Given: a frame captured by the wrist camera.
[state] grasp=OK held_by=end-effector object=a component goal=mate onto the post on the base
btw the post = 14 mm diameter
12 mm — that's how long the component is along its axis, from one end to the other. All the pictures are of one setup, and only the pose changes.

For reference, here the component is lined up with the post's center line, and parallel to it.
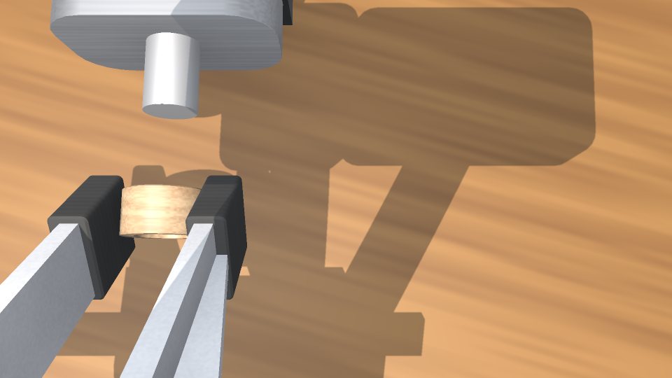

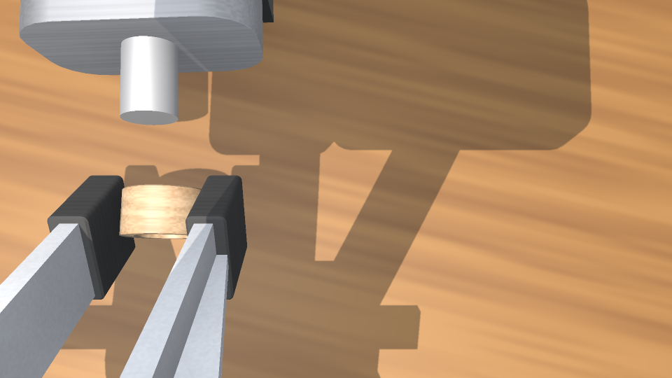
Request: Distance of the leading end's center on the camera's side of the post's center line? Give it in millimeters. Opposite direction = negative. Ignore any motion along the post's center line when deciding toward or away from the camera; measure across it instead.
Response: -3
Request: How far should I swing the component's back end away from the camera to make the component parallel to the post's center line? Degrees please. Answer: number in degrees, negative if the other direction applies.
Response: 0
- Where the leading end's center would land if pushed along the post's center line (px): (166, 121)
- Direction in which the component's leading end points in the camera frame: [0.00, -0.99, 0.15]

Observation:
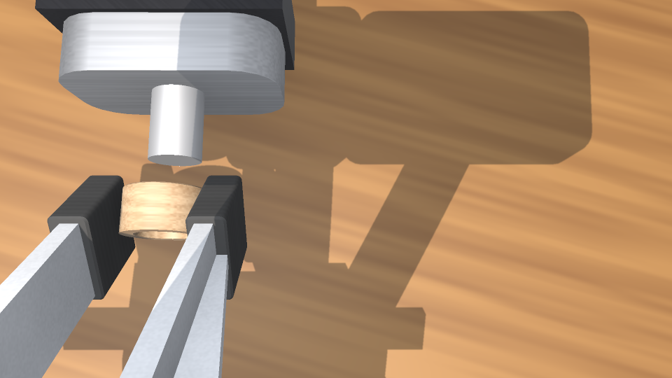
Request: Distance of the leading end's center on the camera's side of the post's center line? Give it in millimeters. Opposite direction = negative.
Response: 5
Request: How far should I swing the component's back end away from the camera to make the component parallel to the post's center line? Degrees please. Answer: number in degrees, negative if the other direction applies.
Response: 2
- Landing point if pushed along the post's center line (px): (168, 156)
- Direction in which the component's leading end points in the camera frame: [0.01, -0.98, 0.21]

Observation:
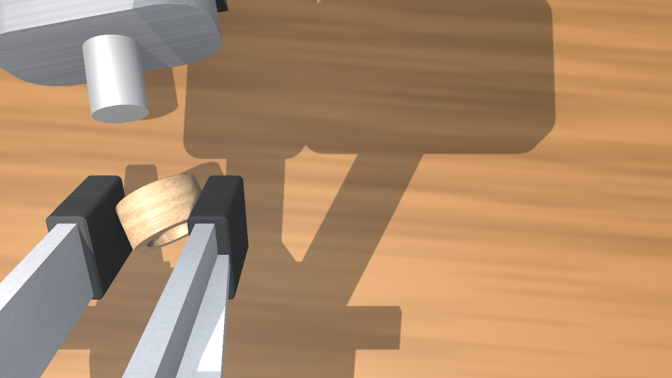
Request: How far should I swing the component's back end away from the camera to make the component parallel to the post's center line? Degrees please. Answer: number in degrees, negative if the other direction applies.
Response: 5
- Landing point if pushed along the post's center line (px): (144, 111)
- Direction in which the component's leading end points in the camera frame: [-0.45, -0.88, 0.14]

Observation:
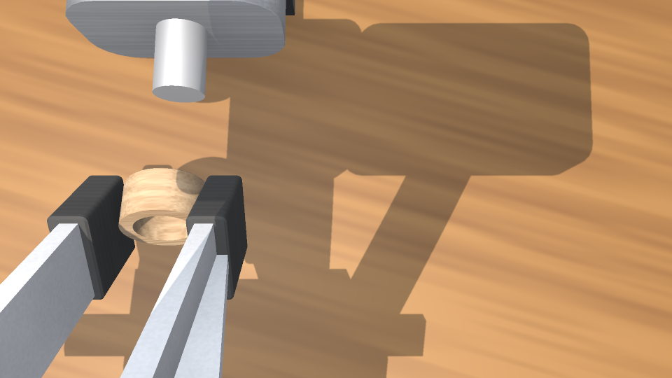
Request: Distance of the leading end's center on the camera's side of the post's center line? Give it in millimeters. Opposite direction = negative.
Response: 4
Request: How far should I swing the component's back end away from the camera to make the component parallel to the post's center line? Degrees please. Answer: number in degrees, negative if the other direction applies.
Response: 19
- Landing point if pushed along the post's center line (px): (172, 89)
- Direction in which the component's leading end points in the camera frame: [-0.07, -0.88, 0.48]

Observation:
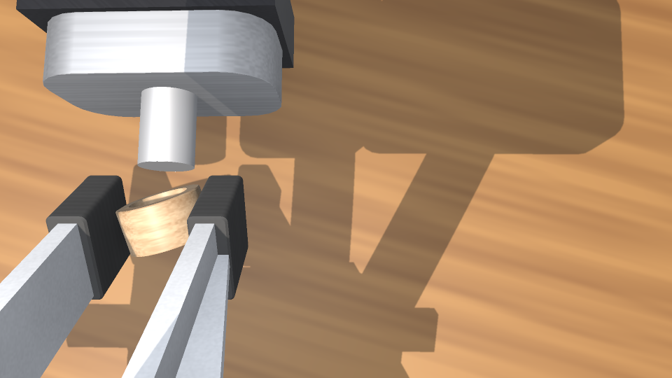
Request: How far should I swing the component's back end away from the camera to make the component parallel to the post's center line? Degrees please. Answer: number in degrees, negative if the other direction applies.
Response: -15
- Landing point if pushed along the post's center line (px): (159, 166)
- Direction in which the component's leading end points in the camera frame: [-0.26, -0.94, -0.19]

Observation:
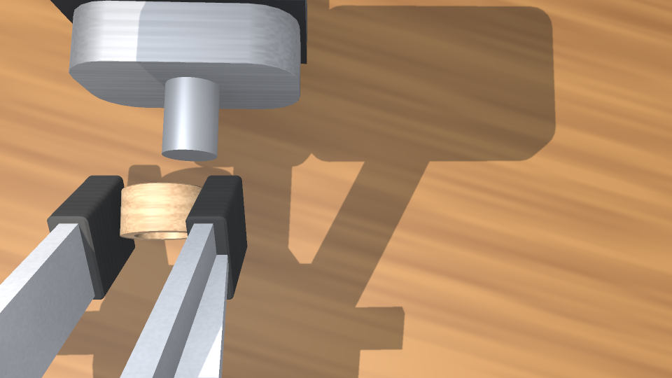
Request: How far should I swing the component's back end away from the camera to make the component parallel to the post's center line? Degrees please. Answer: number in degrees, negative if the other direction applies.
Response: 2
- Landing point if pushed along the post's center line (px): (167, 155)
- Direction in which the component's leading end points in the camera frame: [-0.04, -0.98, 0.19]

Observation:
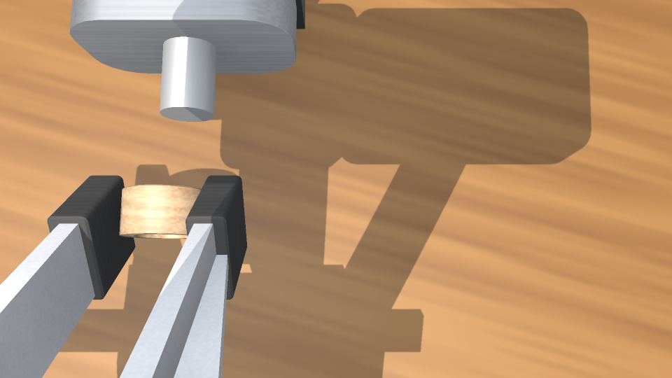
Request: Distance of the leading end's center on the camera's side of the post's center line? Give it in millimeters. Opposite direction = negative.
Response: 1
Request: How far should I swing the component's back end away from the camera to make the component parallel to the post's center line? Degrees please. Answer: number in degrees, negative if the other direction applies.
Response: 0
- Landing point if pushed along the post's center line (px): (170, 112)
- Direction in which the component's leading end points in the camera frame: [0.00, -0.99, 0.15]
